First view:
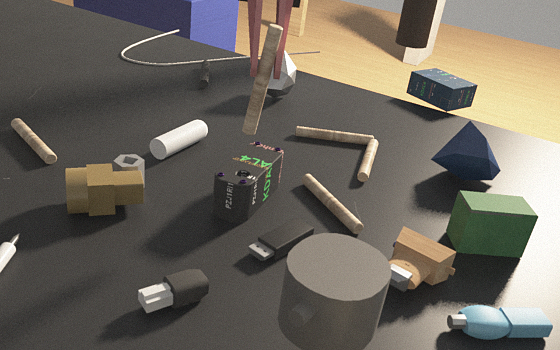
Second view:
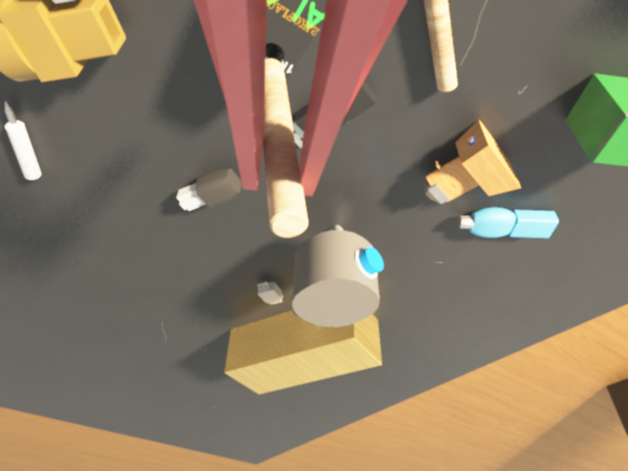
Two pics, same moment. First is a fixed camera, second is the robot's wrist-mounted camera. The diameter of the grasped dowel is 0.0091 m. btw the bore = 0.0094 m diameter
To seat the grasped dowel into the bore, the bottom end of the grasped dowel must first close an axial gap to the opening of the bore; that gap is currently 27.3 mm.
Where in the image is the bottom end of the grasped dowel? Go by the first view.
(248,132)

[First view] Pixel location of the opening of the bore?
(243,173)

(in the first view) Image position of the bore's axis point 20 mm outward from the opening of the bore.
(245,147)

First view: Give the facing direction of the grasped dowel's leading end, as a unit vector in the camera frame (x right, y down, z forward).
[-0.26, 0.85, 0.45]

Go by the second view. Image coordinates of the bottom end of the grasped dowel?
(270,70)

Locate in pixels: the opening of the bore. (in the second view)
(271,55)

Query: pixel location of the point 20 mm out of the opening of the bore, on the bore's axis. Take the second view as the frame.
(267,81)

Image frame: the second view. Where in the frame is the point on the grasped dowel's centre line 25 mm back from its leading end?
(275,111)

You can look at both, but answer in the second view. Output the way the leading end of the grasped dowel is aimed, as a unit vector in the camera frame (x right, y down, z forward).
[-0.12, -0.74, 0.66]

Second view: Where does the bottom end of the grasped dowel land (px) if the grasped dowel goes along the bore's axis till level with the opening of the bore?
(275,34)

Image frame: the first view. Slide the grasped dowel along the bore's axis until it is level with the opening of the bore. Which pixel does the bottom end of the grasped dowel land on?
(244,168)

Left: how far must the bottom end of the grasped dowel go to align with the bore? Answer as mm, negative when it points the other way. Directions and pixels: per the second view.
0

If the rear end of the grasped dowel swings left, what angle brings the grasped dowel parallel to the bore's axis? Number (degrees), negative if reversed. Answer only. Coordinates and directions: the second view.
8

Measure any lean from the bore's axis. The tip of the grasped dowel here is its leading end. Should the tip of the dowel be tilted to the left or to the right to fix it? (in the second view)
The tip should be tilted to the right.

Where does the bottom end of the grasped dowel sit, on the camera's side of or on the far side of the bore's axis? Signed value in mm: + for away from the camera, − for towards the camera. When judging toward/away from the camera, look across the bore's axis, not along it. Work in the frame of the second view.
-8

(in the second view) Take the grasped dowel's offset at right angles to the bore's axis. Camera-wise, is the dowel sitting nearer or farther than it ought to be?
nearer
